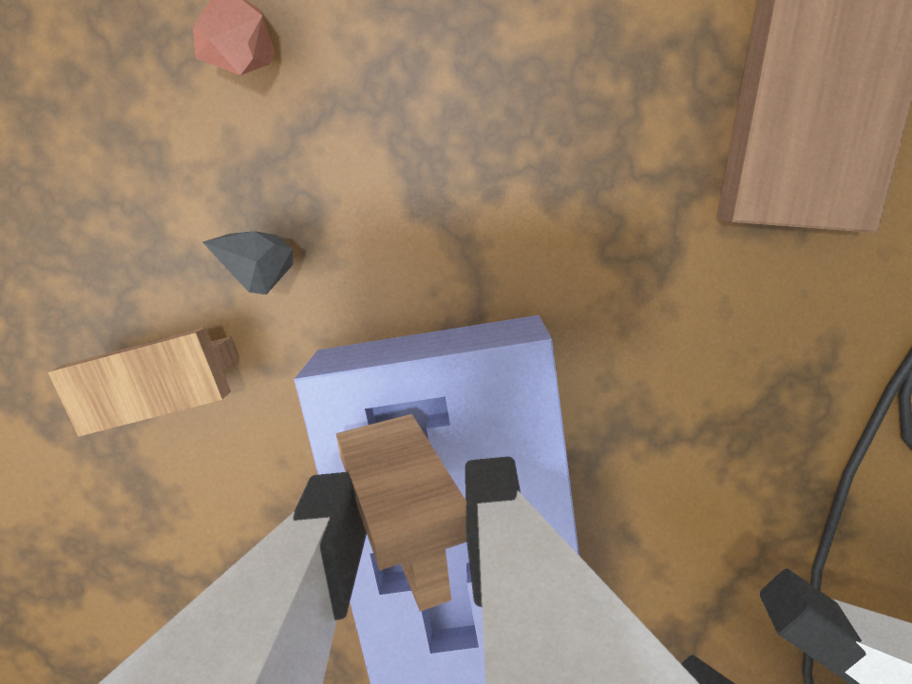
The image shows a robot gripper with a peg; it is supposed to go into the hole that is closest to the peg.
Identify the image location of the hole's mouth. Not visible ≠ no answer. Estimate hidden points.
(412, 439)

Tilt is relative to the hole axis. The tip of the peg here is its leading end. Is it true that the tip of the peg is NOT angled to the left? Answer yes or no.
no

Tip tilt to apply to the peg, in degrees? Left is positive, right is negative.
-21°

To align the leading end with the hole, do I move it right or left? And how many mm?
7 mm right

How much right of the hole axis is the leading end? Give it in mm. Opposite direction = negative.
-7

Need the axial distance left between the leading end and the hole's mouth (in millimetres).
5

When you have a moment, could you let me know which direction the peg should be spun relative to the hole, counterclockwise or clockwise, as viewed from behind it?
Counterclockwise

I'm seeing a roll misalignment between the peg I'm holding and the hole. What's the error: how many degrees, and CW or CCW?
3° CW

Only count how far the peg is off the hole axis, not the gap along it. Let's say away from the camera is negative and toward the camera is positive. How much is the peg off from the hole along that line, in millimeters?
-4 mm

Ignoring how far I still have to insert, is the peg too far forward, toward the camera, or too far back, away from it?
It's too far back.

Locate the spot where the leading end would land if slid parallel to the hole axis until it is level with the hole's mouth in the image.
(382, 446)

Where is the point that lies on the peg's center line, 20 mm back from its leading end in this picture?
(401, 503)

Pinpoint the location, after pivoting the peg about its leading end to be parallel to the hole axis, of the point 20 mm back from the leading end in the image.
(367, 499)

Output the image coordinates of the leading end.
(379, 456)
